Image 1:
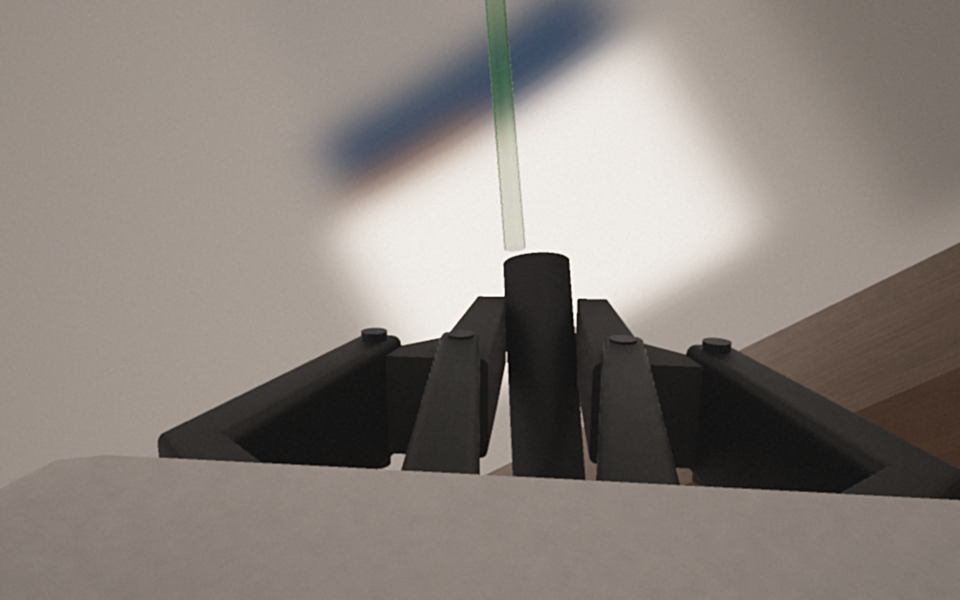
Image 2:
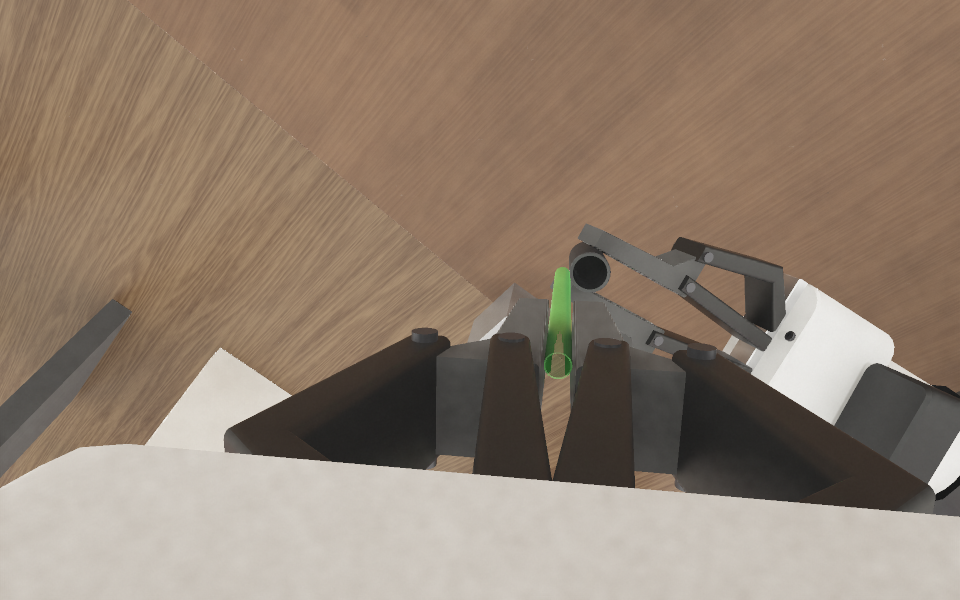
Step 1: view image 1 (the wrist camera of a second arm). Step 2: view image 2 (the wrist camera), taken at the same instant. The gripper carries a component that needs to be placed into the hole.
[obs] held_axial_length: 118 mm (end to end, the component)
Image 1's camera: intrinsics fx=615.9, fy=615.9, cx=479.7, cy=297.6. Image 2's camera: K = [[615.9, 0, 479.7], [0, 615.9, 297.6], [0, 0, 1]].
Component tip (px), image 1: (515, 248)
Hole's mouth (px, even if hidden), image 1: (536, 260)
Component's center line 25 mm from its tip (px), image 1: (507, 160)
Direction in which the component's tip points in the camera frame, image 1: [0.07, 0.98, -0.20]
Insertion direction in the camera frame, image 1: [0.04, 0.98, -0.21]
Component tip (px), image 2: (562, 274)
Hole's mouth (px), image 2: (590, 272)
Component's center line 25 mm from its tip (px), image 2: (562, 285)
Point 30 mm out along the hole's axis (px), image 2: (593, 283)
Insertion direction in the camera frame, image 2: [0.14, -0.17, 0.98]
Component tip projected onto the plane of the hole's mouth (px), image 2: (562, 272)
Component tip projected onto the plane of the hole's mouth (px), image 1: (516, 271)
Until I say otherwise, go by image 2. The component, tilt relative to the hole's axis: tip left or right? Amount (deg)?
0°
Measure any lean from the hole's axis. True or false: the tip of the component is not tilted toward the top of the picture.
False
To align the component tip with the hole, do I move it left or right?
Right
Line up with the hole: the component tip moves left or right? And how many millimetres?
10.9 mm right
